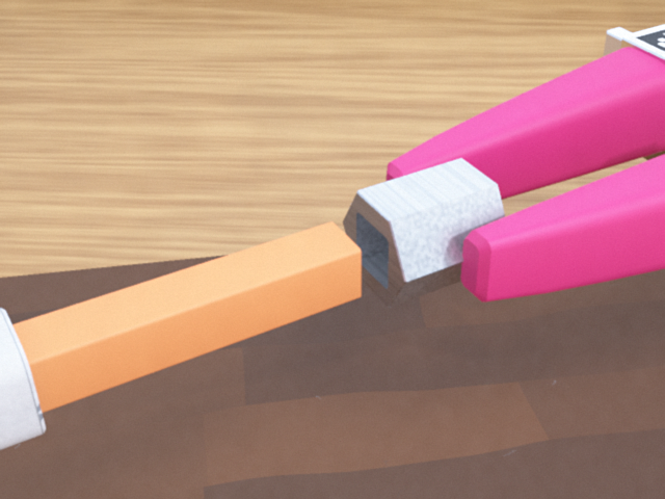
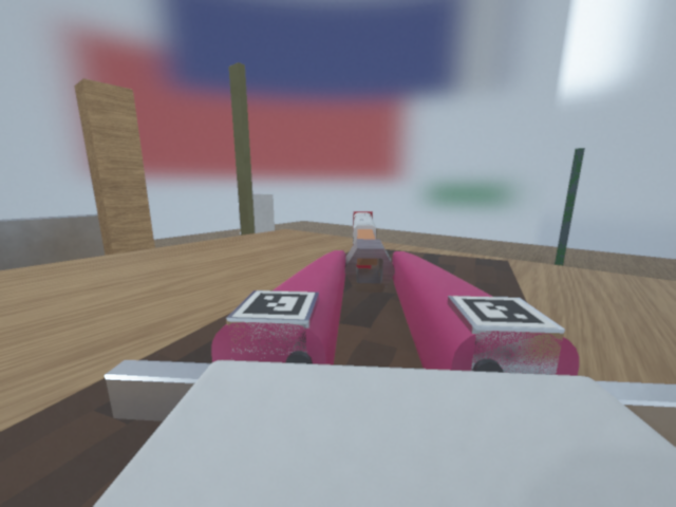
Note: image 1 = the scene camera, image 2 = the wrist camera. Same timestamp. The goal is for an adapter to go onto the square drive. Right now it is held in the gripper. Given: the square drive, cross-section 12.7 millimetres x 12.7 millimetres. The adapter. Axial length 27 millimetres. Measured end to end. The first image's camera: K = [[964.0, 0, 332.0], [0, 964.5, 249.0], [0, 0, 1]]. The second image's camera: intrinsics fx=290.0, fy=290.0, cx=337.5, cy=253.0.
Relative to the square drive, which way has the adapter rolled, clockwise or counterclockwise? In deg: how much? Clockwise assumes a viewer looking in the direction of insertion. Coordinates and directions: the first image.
0°

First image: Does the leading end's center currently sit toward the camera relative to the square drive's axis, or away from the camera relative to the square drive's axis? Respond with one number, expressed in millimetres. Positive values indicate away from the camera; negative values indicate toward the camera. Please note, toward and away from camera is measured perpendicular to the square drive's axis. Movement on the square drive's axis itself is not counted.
0.1

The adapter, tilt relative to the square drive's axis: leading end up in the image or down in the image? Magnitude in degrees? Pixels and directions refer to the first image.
0°

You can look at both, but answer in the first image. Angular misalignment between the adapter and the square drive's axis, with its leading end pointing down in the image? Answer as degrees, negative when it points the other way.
0

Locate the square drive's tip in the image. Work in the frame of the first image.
[345, 259]

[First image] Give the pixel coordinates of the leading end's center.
[372, 250]

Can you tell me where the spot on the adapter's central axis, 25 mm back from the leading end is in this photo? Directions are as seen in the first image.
[467, 217]

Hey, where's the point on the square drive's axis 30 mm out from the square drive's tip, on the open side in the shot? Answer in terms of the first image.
[462, 219]

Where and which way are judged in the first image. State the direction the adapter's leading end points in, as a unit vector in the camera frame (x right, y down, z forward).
[-0.87, 0.29, -0.39]

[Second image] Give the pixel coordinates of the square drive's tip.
[367, 255]

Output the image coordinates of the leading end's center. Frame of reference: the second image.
[367, 257]

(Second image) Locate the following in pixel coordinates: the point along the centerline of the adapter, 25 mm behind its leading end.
[369, 269]

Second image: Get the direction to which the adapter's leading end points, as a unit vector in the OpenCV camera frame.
[0.07, -0.22, 0.97]

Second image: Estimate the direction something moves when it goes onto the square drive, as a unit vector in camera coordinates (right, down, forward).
[0.07, -0.23, 0.97]

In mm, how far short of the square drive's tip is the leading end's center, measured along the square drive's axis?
6.5 mm

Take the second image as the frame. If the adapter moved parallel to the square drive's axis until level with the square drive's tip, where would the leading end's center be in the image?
[367, 255]

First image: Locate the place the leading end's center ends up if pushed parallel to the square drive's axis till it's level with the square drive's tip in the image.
[345, 259]
